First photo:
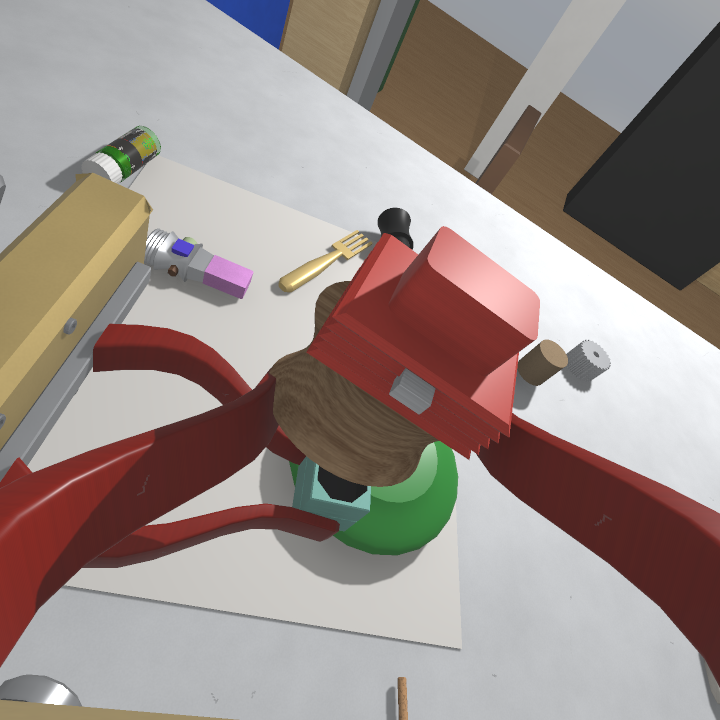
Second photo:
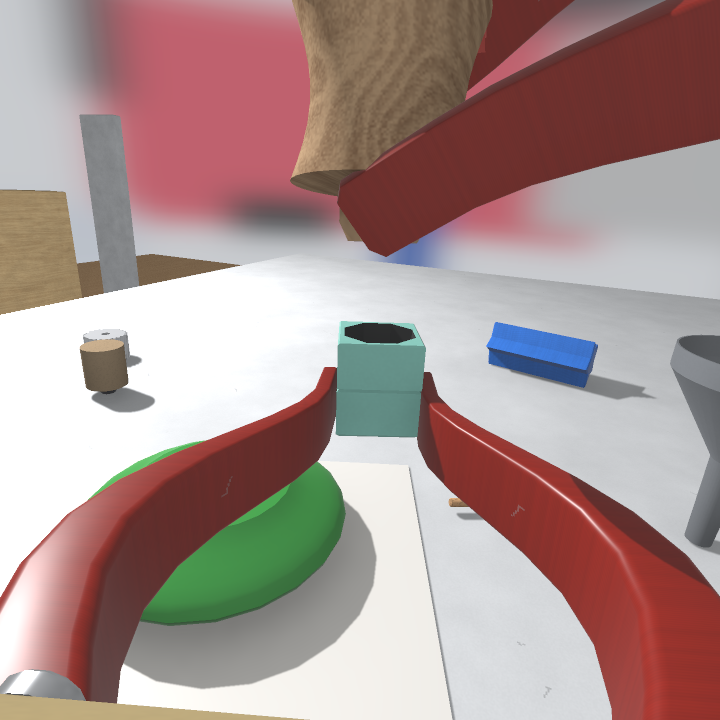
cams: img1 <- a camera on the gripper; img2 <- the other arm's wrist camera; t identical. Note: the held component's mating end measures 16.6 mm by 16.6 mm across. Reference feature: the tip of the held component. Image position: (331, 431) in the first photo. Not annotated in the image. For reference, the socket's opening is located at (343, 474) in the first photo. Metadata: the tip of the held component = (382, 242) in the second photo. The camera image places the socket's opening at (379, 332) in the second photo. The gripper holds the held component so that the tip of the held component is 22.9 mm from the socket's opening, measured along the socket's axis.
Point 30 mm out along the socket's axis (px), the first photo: (382, 435)
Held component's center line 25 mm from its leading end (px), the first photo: (375, 388)
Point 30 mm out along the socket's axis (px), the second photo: (386, 204)
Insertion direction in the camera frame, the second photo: [-0.04, 0.94, 0.34]
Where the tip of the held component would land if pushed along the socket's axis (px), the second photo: (376, 348)
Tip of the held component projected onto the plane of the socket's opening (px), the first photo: (307, 462)
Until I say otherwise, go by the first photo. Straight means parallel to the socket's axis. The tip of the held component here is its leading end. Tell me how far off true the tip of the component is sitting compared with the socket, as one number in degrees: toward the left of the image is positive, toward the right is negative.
6°
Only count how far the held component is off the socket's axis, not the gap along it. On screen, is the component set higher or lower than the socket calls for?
higher
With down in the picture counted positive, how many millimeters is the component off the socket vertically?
-2 mm
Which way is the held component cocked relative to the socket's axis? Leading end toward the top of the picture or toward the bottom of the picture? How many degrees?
0 degrees
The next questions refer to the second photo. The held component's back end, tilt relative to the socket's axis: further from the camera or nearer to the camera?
Further
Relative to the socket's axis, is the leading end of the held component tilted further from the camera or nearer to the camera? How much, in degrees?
6 degrees nearer
